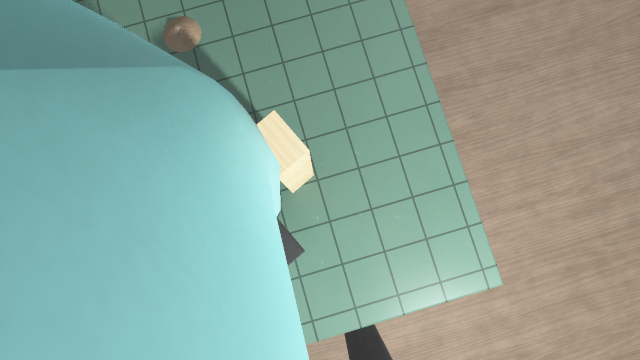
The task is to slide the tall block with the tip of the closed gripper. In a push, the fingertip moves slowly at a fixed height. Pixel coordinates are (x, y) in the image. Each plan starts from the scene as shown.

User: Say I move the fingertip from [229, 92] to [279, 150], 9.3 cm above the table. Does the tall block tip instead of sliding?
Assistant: Yes

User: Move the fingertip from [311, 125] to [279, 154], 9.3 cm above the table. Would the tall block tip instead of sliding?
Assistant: Yes.
